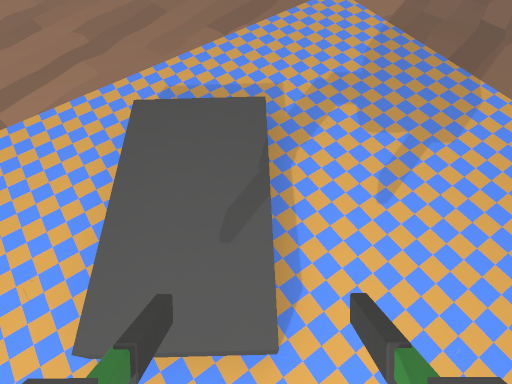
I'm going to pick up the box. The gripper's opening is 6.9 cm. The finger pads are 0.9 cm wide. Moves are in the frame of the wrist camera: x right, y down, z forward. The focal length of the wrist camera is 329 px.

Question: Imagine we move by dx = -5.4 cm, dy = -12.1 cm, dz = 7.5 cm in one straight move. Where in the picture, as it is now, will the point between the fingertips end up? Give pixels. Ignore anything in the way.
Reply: [172, 69]

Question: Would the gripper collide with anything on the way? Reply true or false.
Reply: false
